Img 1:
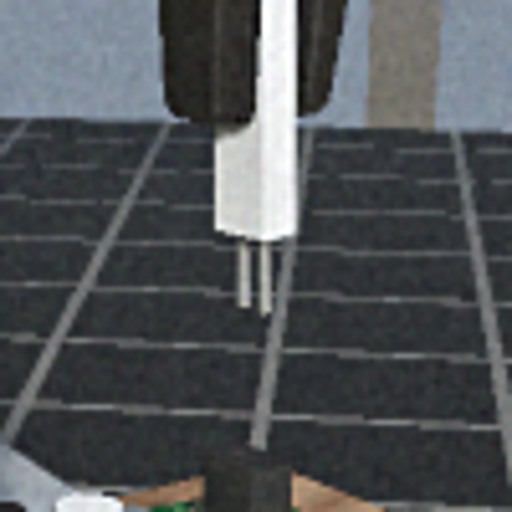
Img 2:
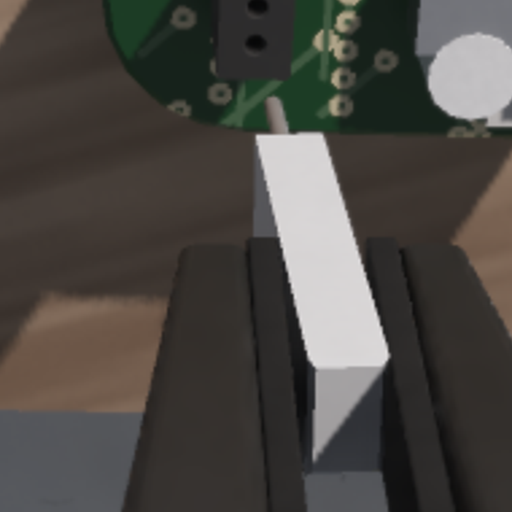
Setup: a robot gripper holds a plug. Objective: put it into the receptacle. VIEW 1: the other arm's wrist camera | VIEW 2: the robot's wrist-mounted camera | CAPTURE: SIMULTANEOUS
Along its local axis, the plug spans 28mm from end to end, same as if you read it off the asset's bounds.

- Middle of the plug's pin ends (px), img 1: (254, 309)
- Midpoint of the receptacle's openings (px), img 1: (248, 457)
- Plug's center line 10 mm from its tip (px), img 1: (253, 197)
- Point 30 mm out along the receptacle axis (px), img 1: (263, 123)
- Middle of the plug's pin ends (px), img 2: (272, 124)
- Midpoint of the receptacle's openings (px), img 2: (256, 26)
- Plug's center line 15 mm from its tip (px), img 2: (307, 263)
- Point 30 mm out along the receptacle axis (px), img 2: (296, 270)
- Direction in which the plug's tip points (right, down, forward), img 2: [-0.07, -0.38, 0.92]
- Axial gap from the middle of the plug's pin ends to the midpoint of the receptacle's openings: 14 mm
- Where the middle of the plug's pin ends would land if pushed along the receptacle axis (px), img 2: (256, 27)
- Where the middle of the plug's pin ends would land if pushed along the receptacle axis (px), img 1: (247, 457)

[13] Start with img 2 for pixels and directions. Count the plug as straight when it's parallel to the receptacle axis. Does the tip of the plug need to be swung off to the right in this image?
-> Yes.

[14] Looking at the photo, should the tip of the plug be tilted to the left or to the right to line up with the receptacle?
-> To the right.
